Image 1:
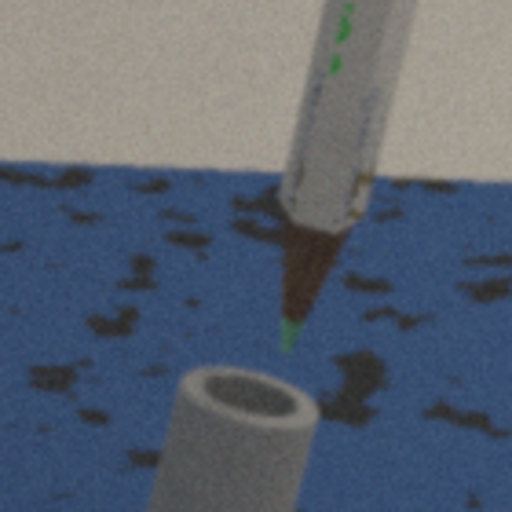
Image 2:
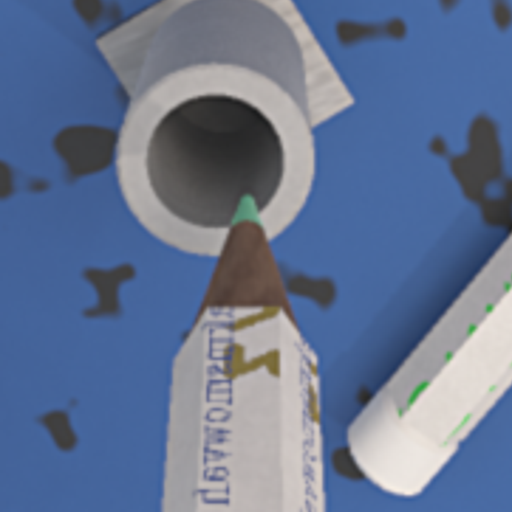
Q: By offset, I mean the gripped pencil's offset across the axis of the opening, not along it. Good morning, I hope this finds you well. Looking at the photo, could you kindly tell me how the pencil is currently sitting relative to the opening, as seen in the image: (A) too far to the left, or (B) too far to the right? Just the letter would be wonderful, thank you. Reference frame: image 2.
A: B
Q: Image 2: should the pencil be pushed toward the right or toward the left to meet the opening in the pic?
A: toward the left
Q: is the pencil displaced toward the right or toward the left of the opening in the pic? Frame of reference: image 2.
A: toward the right
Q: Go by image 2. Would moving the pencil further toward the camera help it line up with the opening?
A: Yes
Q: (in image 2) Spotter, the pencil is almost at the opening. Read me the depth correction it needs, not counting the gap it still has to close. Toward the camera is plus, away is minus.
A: +1.3 mm
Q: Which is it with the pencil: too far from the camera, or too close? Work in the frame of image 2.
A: Too far from the camera, 1.3 mm.
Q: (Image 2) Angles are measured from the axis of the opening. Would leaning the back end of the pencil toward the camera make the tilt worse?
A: No
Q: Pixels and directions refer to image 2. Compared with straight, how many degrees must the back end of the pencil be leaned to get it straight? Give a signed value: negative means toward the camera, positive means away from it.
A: -16°
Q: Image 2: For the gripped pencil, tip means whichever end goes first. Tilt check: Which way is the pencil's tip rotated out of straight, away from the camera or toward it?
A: The tip is rotated 16° toward the camera.
